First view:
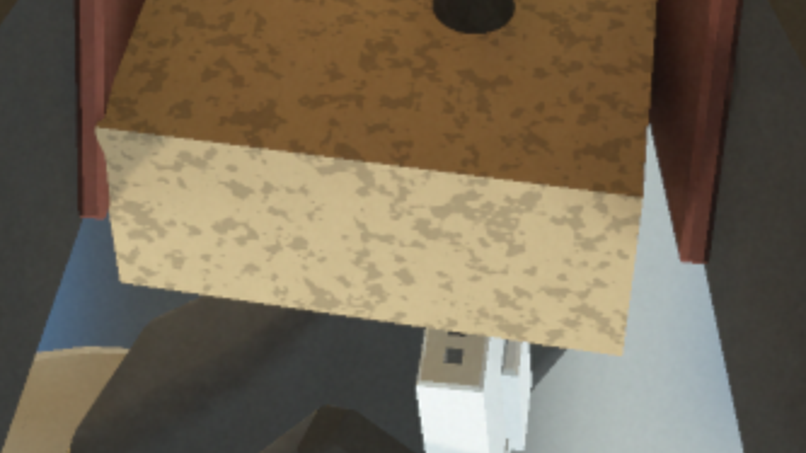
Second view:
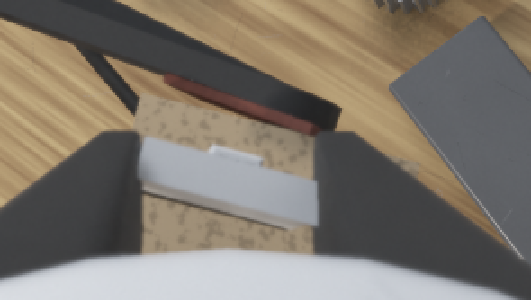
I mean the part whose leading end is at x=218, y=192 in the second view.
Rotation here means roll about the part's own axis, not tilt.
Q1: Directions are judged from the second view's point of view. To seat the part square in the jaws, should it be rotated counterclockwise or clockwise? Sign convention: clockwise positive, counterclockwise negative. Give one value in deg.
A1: -14
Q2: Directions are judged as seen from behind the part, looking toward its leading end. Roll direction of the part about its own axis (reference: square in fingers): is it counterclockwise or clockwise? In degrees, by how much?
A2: clockwise, 14°
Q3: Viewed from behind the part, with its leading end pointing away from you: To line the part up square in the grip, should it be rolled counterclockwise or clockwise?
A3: counterclockwise
